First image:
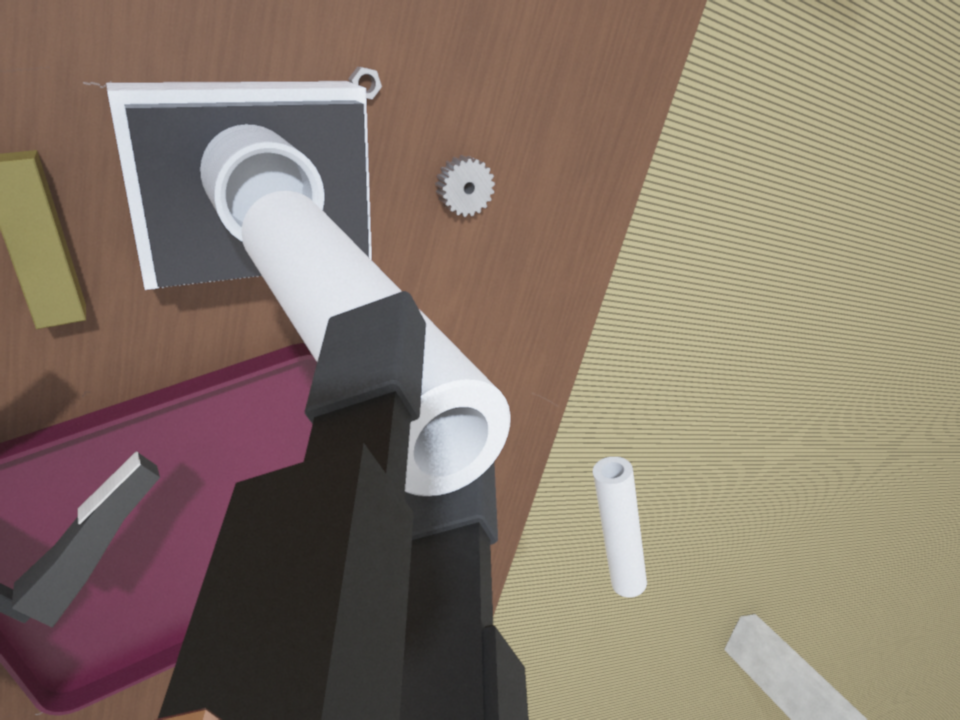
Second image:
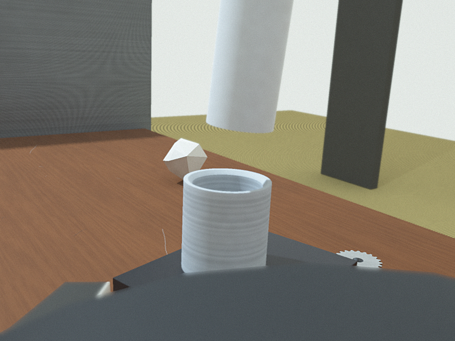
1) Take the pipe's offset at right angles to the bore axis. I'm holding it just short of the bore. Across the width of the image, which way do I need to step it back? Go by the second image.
To the left.
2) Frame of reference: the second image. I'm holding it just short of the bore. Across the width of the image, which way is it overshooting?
To the right.
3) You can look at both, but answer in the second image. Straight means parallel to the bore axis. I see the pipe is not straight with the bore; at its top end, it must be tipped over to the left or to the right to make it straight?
It must be tipped to the left.
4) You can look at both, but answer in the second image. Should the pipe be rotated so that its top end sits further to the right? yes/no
no
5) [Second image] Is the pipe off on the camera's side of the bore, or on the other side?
the camera's side
